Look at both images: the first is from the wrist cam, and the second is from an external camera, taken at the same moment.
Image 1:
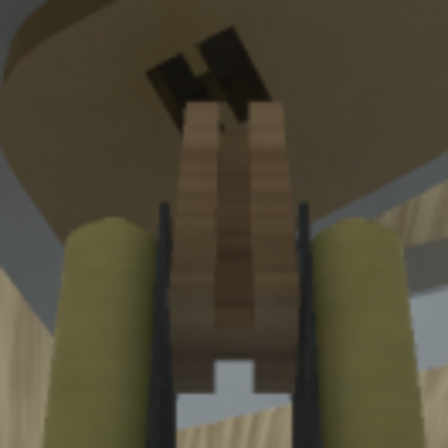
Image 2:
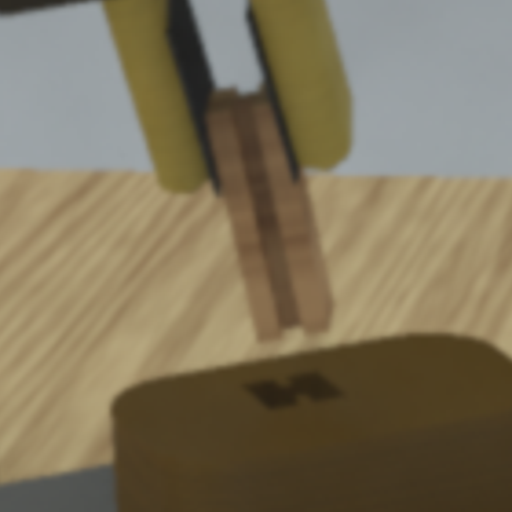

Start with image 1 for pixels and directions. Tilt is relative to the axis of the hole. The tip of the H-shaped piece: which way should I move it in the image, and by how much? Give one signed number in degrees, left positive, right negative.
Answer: 9°

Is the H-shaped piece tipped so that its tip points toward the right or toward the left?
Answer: Its tip points toward the right.

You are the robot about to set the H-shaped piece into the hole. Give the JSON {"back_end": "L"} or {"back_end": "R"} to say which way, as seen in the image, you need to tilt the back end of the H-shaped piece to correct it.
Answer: {"back_end": "R"}

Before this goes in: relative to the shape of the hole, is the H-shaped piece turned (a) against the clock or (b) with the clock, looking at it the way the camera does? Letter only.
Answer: b

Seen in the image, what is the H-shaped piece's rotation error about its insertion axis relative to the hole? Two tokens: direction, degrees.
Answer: clockwise 26

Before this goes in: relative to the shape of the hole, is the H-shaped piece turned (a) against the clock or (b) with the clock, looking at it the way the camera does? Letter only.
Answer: b

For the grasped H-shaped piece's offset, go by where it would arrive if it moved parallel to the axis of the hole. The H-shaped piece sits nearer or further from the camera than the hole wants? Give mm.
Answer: Further, 2.5 mm.

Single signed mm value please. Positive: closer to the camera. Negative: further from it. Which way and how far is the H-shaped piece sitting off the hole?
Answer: -2.5

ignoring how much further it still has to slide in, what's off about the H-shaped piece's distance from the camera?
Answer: it's too far
